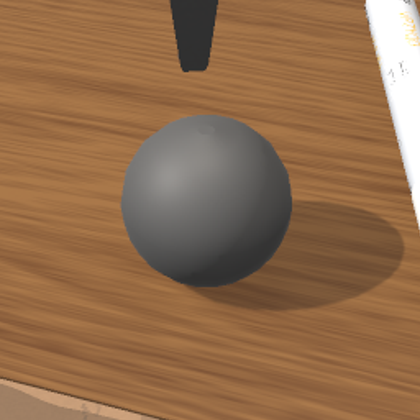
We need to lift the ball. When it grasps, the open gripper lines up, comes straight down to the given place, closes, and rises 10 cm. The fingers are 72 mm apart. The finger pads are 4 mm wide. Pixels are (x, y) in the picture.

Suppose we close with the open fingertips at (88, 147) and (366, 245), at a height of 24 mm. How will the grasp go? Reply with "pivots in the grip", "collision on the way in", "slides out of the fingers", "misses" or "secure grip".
secure grip
